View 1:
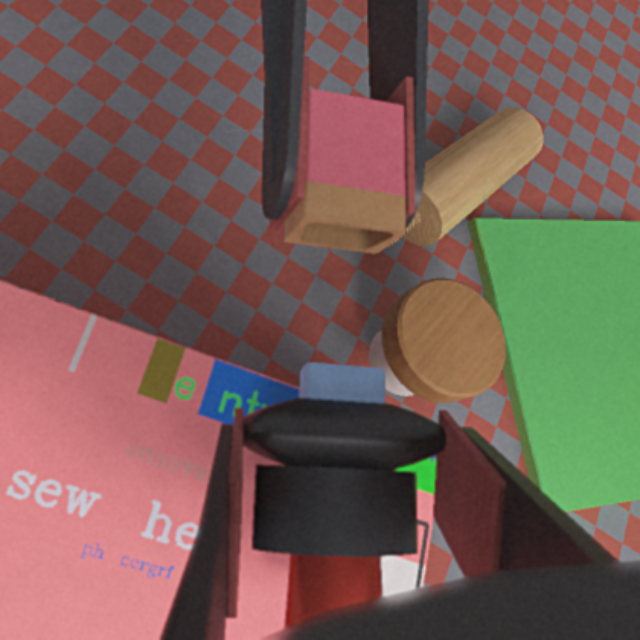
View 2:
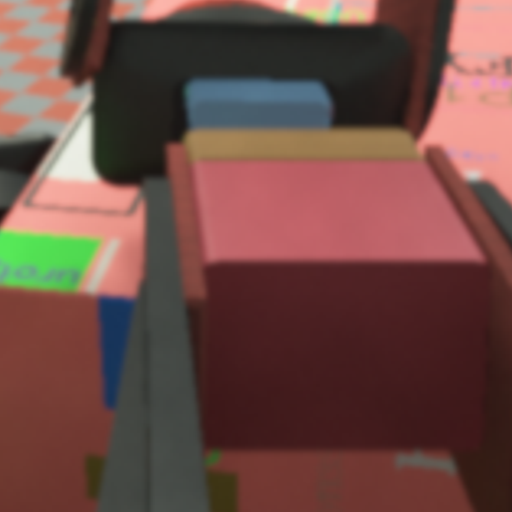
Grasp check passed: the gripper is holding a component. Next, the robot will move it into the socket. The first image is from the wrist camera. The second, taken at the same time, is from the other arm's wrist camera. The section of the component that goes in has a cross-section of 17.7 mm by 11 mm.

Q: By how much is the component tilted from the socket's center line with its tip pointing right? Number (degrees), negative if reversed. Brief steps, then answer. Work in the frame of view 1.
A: Tip at [339, 368]
30 mm back along its center line: [336, 516]
If it were straight, that would be at [336, 516]
The difference has a component of 0.0 px right
At about 4.96 px/mm, that's 0.0 / 4.96 = 0.0 mm
Its back end leans asin(0.0 / 30) = 0° that way
So: 0

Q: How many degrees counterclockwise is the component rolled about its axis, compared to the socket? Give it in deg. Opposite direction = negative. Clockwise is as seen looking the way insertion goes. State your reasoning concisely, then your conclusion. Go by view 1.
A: Across its tip, its midline runs from [302, 365] to [375, 371]
Matched to the socket, that would run from [302, 365] to [374, 371]
So it's rolled about 1° counterclockwise
So: 1

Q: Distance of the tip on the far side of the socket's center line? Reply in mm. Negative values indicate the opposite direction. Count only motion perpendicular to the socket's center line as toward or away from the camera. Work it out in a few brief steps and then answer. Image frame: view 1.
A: View 1: tip at [339, 368], socket at [343, 237]
View 2: tip at [259, 142], socket at [296, 208]
Let g be the gap along the axis, d the offset away from view 1's camera, and s the offset to the right in view 1
s ≈ -0.4 mm
In view 1 it looks 28.3 mm out along the axis: 0.94 g + 0.33 d = 28.3
In view 2 it looks 8.8 mm out along the axis: 0.4 g - 0.72 d + 0.57 s = 8.8
Solving: g = 28.9 mm, d = 3.5 mm
So: 3.5

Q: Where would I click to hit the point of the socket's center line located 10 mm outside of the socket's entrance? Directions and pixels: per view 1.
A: [342, 280]

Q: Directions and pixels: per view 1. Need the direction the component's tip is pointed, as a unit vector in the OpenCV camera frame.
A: [0.05, -0.96, 0.27]

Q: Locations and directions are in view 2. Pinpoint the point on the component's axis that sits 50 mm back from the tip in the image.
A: [228, 32]

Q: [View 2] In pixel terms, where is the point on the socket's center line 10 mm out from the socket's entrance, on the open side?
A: [285, 172]

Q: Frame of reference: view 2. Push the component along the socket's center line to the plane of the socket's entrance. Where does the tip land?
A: [287, 239]

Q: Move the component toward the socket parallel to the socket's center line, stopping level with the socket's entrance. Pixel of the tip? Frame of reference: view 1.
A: [341, 242]
